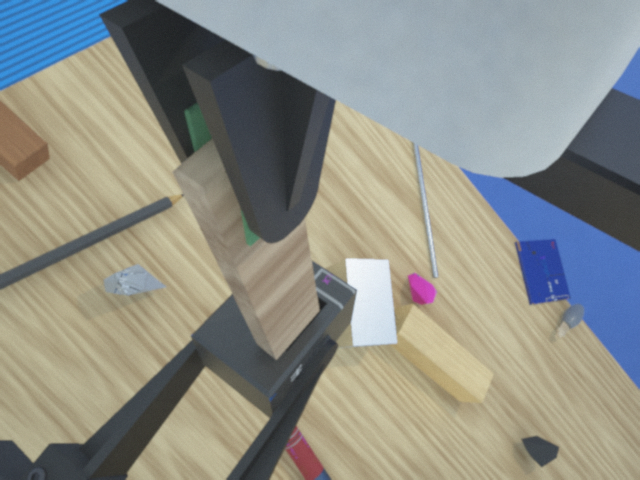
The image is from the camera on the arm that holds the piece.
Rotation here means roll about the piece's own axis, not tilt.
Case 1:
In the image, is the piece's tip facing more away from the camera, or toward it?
Away

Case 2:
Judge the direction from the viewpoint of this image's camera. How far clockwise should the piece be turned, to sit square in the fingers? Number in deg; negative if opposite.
0
